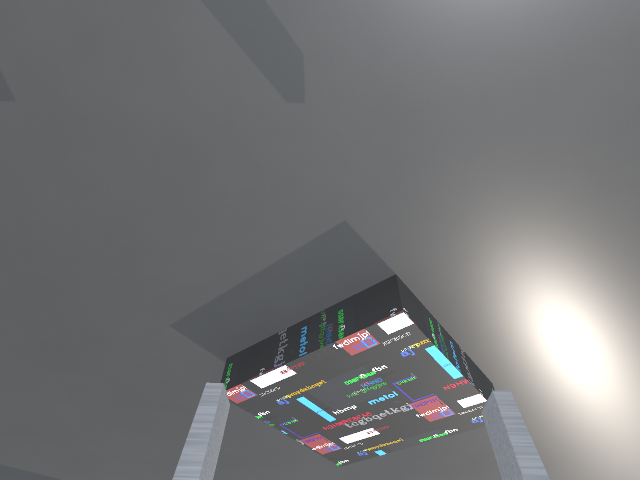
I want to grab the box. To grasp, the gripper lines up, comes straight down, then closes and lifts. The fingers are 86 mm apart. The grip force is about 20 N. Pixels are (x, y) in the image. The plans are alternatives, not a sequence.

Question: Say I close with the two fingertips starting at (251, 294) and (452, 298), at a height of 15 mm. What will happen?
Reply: It slips out as the fingers close.

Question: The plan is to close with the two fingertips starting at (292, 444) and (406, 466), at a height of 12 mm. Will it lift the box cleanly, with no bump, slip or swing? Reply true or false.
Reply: false
